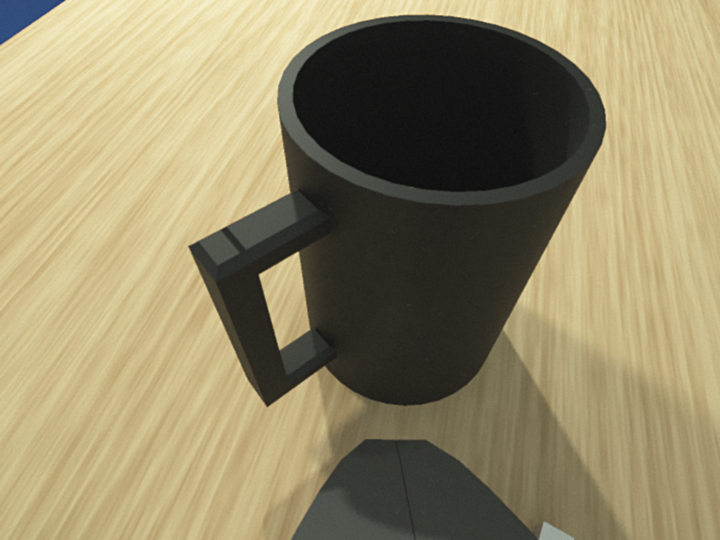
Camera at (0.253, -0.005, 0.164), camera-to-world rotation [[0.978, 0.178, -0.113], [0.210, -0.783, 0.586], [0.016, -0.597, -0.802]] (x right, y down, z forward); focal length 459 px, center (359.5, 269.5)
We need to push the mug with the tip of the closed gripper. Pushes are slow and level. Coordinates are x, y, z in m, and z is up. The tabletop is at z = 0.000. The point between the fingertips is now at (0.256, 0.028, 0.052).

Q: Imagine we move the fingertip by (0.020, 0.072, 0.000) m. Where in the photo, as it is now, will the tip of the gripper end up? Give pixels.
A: (493, 237)

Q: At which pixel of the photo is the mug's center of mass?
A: (398, 256)

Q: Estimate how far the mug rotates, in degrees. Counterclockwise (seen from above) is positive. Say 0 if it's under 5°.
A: 40

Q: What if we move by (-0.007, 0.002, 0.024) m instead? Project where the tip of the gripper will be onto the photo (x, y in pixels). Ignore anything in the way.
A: (368, 394)

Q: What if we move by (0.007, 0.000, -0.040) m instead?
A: (406, 490)
